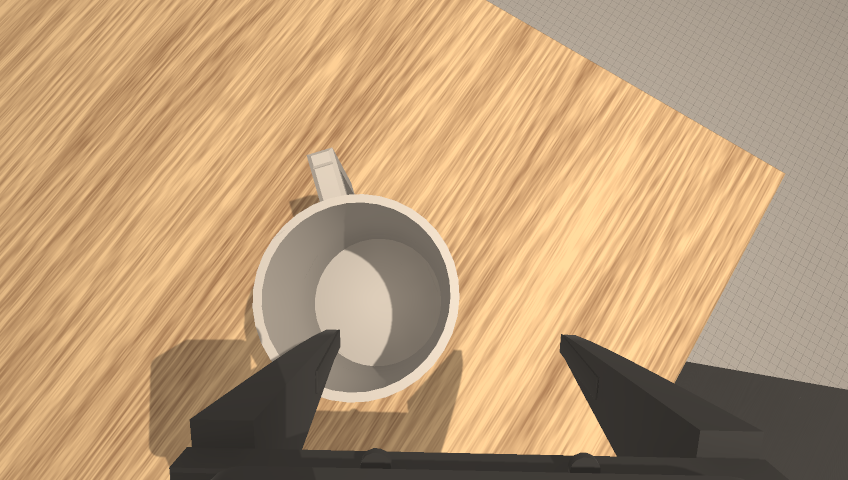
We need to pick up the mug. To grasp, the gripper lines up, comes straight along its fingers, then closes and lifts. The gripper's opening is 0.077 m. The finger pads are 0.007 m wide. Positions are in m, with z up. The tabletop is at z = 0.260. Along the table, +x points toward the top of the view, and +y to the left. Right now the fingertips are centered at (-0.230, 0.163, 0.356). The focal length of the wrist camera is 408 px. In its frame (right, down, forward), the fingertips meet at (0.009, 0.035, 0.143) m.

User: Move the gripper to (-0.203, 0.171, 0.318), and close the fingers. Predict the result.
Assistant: It's held firmly, and lifts cleanly.
